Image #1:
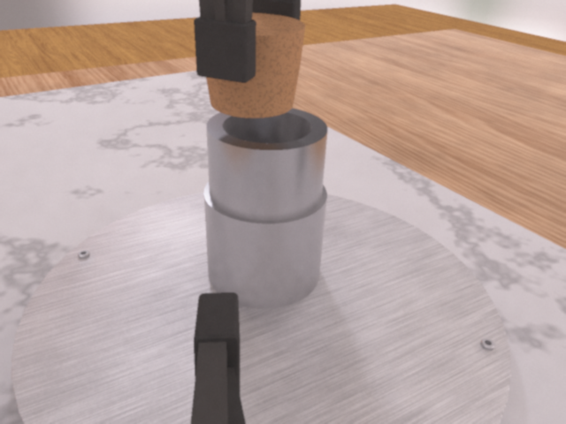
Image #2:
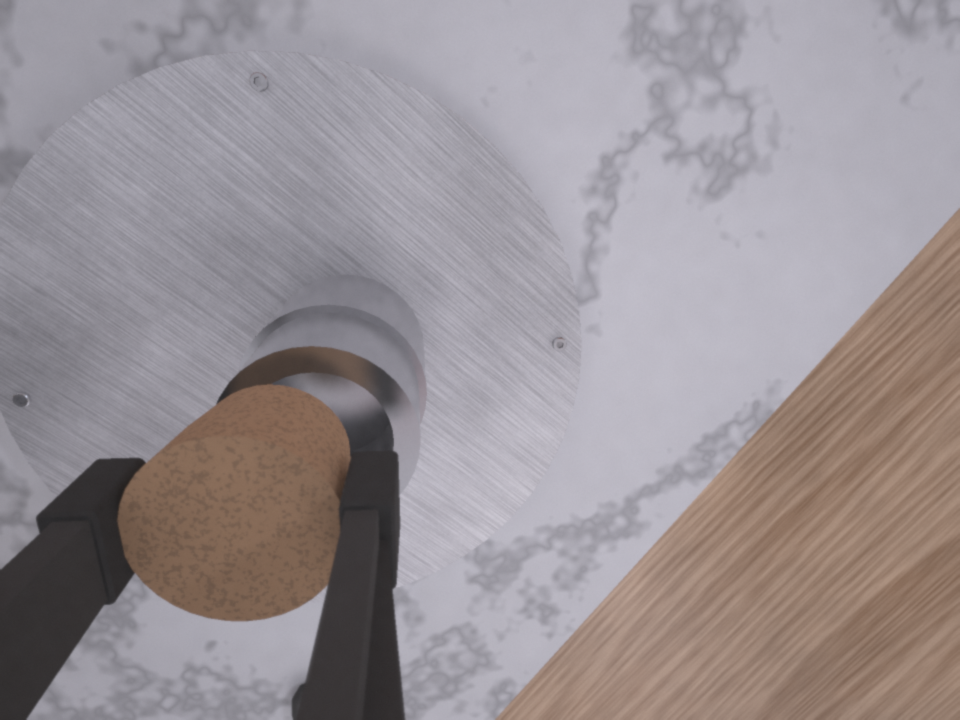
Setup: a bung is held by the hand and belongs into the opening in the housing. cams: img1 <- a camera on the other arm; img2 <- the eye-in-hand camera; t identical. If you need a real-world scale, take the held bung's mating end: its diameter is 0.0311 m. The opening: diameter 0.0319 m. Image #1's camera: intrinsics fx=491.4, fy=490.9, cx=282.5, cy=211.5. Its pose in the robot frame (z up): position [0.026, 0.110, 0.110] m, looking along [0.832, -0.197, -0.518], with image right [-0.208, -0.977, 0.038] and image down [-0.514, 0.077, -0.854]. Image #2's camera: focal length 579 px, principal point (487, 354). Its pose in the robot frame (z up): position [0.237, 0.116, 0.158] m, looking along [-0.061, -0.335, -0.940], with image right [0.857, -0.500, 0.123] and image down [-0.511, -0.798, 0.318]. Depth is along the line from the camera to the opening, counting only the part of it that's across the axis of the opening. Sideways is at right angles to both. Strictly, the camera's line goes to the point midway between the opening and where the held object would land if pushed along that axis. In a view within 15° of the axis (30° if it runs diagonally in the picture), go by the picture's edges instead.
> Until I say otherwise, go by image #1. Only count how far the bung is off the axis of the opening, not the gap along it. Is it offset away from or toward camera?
Toward
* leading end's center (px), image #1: (252, 102)
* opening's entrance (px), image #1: (267, 125)
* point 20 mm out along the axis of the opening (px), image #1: (268, 69)
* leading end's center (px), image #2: (276, 452)
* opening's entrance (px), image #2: (317, 443)
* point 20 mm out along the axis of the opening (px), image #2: (300, 495)
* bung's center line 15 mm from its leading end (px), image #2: (254, 495)
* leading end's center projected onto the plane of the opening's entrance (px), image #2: (286, 429)
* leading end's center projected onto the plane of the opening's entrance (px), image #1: (251, 129)
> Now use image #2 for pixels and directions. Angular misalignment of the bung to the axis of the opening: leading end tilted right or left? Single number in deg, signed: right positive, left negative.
1
